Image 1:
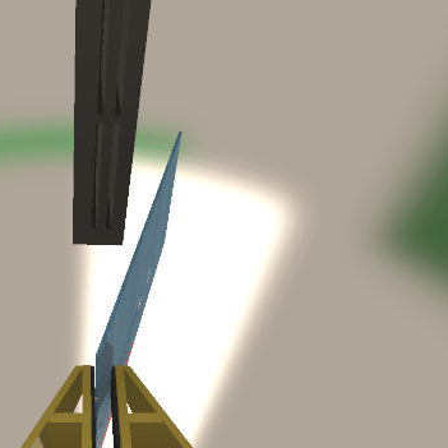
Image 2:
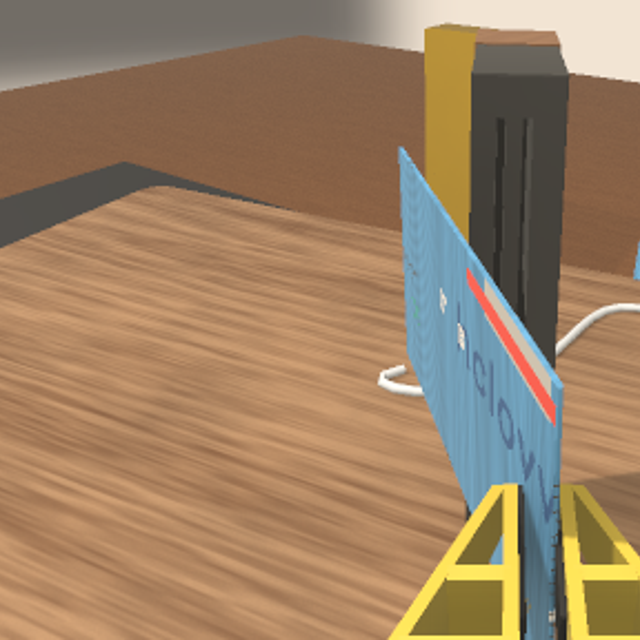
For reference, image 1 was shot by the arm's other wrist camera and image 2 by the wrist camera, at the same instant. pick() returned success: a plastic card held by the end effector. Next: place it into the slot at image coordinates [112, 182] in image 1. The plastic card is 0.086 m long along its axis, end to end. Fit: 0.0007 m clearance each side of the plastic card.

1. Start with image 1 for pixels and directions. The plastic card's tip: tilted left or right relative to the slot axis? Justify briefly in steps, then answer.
Tip at (171, 191)
50 mm back along its center line: (136, 295)
If it were straight, that would be at (198, 310)
The difference has a component of 58.8 px left
At about 3.5 px/mm, that's 58.8 / 3.5 = 16.8 mm
Its rear end leans asin(16.8 / 50) = 20° that way, so its tip points right
Answer: Right
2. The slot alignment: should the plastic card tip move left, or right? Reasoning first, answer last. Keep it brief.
Tip at (171, 191), slot at (112, 182)
Gap along the axis ≈ 8.8 mm
Pushed straight in, it lands at (168, 176)
Its miss has a component of 56.1 px right
Scale that way ≈ 2.53 px/mm
Offset = 56.1 / 2.53 = 22.2 mm
Answer: Left
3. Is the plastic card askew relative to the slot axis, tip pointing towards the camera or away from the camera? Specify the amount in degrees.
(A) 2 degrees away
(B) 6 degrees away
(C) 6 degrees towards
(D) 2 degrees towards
B
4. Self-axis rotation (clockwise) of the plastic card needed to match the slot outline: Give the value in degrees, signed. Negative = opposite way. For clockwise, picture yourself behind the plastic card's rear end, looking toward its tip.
2
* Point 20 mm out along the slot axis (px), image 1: (114, 218)
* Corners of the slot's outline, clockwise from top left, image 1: (113, 124), (120, 124), (111, 229), (105, 229)
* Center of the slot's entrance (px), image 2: (498, 226)
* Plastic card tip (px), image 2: (404, 254)
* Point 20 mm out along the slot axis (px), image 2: (497, 264)
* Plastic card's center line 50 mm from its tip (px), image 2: (470, 387)
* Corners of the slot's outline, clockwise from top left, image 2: (496, 118), (506, 118), (500, 325), (491, 325)
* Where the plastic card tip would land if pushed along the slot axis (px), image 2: (409, 238)
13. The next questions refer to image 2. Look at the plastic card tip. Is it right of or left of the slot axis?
Left
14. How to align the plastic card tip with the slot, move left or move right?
Right
